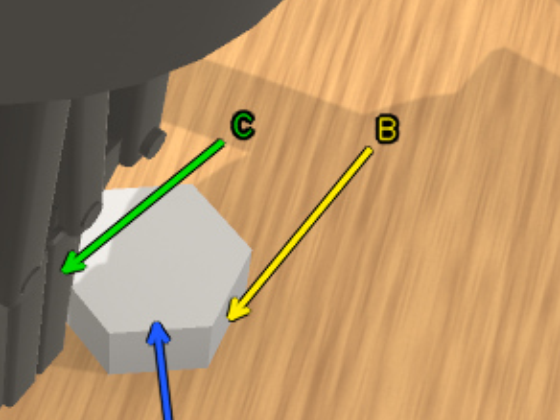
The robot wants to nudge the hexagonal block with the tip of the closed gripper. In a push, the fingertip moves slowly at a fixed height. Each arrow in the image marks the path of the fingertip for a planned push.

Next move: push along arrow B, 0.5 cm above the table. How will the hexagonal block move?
It slides, and turns clockwise by about 45° (seen from above).
